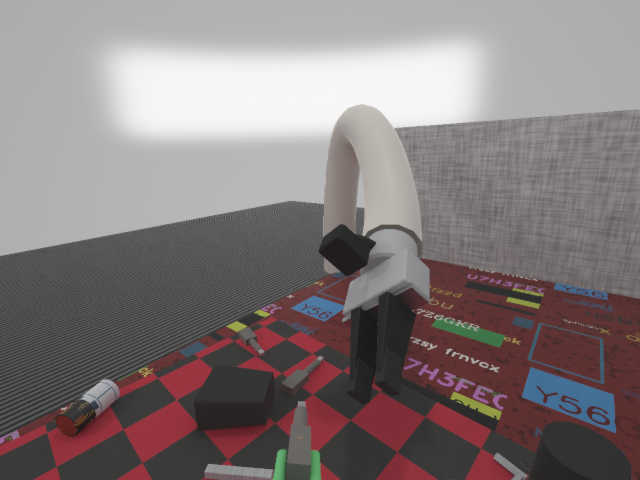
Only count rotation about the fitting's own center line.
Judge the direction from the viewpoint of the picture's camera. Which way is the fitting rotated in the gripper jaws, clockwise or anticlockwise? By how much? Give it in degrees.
Clockwise, 3 deg
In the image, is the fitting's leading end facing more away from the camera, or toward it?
Away
